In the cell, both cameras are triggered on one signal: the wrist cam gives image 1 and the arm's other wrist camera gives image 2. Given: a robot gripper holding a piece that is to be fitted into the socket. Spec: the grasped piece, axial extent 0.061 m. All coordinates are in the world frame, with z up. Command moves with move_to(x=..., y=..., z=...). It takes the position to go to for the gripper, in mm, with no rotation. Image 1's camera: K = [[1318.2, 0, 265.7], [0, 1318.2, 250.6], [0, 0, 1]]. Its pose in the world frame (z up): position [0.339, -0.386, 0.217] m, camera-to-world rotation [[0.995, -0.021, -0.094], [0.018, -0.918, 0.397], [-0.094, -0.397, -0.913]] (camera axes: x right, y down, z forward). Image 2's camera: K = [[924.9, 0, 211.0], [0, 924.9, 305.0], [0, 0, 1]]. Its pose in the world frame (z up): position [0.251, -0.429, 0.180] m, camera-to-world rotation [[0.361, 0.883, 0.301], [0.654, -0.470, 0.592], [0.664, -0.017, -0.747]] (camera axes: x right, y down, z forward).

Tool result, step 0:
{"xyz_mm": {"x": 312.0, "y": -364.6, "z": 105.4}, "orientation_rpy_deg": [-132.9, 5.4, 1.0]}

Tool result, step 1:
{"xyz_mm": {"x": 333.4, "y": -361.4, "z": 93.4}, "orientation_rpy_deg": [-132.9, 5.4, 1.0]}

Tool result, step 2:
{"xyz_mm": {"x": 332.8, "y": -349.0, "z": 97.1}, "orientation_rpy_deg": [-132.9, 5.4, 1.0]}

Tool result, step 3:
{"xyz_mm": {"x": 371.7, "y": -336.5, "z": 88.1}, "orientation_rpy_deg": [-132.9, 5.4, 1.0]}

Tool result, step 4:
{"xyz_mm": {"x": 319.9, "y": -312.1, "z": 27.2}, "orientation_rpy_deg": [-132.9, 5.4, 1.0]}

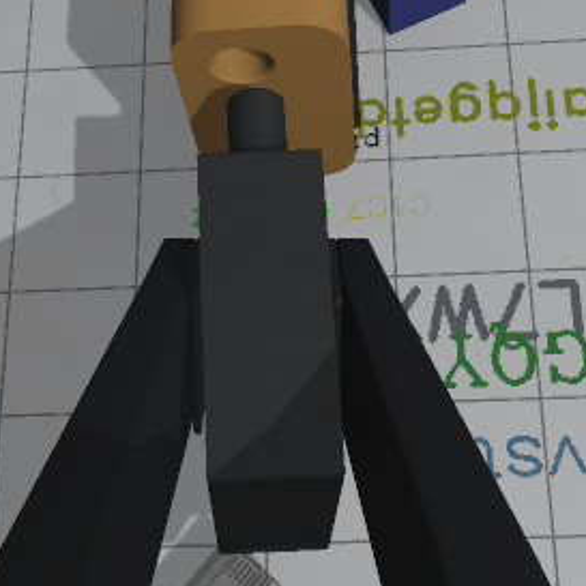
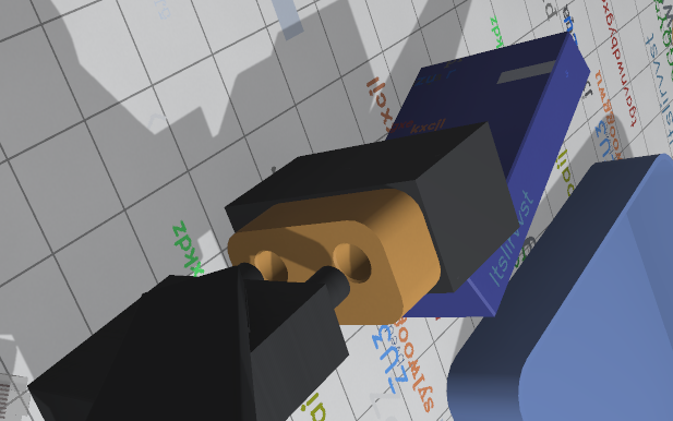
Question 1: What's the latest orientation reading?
[-132.9, 5.4, 1.0]
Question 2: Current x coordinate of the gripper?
319.9 mm
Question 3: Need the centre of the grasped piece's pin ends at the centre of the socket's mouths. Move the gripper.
move_to(x=319.2, y=-307.1, z=29.2)
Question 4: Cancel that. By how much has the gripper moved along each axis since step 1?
{"x": -13.5, "y": 49.3, "z": -66.2}
